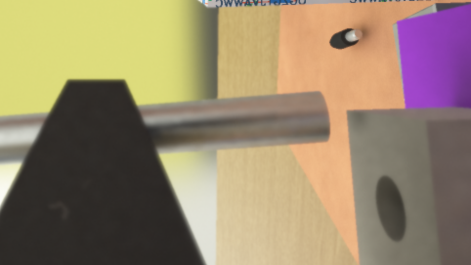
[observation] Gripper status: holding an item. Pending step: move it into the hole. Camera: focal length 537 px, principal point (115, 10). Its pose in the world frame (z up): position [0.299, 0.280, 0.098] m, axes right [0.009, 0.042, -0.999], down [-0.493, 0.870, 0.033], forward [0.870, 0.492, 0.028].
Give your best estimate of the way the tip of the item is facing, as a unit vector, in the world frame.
[-0.02, -0.08, -1.00]

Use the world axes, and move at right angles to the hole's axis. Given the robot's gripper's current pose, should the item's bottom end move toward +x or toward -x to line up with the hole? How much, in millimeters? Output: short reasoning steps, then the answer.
Move toward the bottom of the picture ≈ 14.7 mm, along [-0.71, 0.70, 0.00]
Move away from the viewer ≈ -7.1 mm, along [0.70, 0.71, 0.00]
x: 14.7 × -0.71 + -7.1 × 0.7 = -15.4 mm
Final answer: -x, 15.4 mm

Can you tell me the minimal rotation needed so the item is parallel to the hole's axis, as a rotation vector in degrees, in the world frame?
[4, -1, 0]

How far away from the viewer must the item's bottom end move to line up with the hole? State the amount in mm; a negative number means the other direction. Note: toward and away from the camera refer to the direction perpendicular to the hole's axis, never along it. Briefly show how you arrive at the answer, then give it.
Tip at (321, 116), hole at (390, 208)
Gap along the axis ≈ 6.2 mm
Pushed straight in, it lands at (357, 115)
Its miss has a component of 18.2 px away from the viewer
Scale that way ≈ 2.58 px/mm
Offset = 18.2 / 2.58 = 7.1 mm
Final answer: -7.1

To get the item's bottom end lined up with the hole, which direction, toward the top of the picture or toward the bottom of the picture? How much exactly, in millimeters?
down, 14.7 mm

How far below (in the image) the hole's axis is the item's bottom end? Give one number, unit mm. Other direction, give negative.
-14.7

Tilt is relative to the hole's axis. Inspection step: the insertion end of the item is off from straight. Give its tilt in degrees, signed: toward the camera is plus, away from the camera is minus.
4°

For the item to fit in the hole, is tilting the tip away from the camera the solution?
Yes

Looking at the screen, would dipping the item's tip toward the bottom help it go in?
Yes

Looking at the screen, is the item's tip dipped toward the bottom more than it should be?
No

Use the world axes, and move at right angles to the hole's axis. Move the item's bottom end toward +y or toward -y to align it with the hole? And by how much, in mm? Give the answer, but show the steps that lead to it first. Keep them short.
Move toward the bottom of the picture ≈ 14.7 mm, along [-0.71, 0.70, 0.00]
Move away from the viewer ≈ -7.1 mm, along [0.70, 0.71, 0.00]
y: 14.7 × 0.7 + -7.1 × 0.71 = 5.2 mm
Final answer: +y, 5.2 mm
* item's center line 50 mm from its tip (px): (41, 137)
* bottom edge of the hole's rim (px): (395, 241)
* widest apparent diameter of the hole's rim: 68 px
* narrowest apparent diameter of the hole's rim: 27 px
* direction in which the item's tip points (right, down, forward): [0.99, -0.09, -0.08]
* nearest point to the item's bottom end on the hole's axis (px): (349, 208)
